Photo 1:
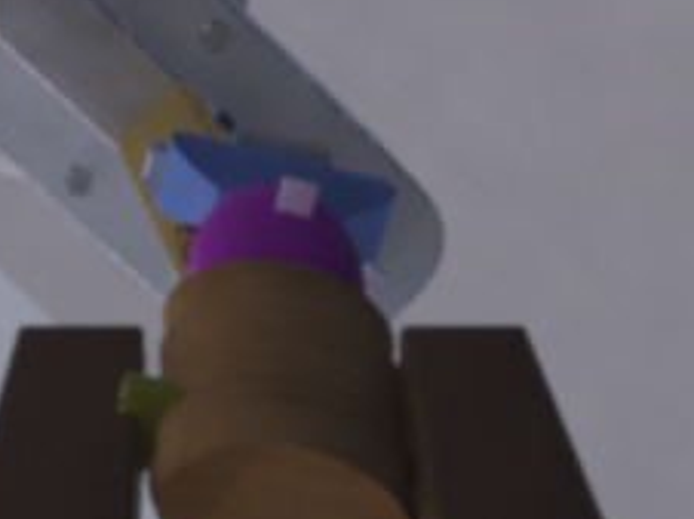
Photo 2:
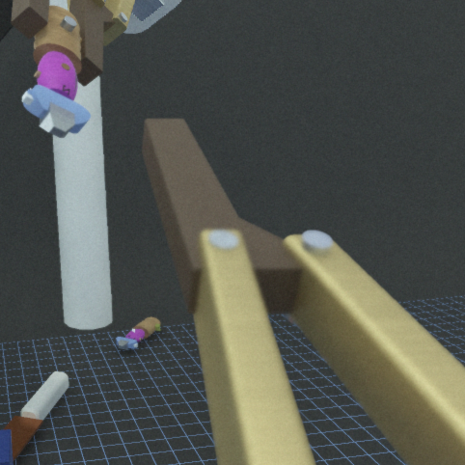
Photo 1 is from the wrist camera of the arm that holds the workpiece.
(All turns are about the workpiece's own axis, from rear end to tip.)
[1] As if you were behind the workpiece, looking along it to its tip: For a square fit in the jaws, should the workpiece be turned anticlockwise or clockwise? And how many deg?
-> 14 degrees anticlockwise
